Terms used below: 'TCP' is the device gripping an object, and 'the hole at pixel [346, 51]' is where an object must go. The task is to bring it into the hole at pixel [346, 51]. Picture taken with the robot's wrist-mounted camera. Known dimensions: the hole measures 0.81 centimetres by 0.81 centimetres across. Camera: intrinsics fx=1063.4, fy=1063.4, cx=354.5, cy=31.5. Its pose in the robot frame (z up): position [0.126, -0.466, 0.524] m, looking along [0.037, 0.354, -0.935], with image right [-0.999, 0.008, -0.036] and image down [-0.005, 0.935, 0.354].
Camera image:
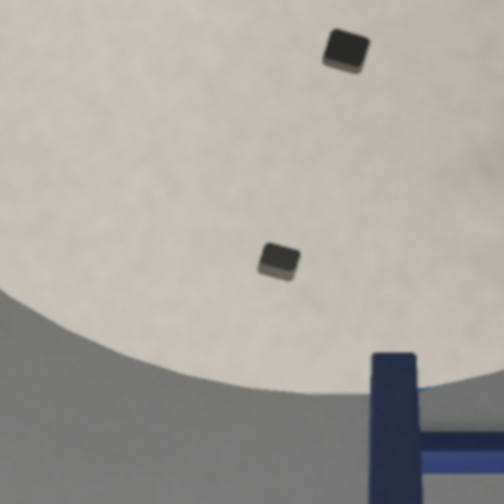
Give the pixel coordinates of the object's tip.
[393, 369]
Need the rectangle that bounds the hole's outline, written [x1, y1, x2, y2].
[319, 26, 373, 76]
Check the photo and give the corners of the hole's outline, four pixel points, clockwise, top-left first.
[331, 26], [373, 38], [360, 76], [319, 64]
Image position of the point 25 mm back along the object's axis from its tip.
[395, 485]
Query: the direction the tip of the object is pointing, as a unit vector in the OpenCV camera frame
[0.03, -0.35, 0.94]
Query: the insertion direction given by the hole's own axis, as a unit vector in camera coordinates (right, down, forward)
[0.04, -0.35, 0.93]
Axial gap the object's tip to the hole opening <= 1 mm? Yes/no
no
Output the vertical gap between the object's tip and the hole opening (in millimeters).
44 mm
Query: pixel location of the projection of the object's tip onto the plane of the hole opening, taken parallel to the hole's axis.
[394, 225]
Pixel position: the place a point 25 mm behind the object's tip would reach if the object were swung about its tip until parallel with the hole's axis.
[393, 486]
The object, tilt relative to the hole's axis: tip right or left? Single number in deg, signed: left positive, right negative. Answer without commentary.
0.5
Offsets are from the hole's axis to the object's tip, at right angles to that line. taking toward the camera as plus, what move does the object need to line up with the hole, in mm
+37 mm
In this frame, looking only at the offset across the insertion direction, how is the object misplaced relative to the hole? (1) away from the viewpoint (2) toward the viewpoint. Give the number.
1
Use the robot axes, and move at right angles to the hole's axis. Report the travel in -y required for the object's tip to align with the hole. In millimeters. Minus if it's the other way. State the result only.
38
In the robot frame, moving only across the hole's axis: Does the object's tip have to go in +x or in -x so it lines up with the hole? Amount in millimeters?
+x, 9 mm
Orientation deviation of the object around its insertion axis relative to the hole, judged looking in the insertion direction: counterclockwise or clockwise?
counterclockwise
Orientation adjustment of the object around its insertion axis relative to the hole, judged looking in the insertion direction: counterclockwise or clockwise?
clockwise
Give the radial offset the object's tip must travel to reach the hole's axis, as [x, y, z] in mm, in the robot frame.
[9.2, -37.6, 0.0]
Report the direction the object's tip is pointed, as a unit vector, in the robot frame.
[0.01, 0.01, -1.00]
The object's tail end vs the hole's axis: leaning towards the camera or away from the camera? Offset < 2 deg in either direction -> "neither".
neither
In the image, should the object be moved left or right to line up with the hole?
Left
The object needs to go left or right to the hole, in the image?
Left
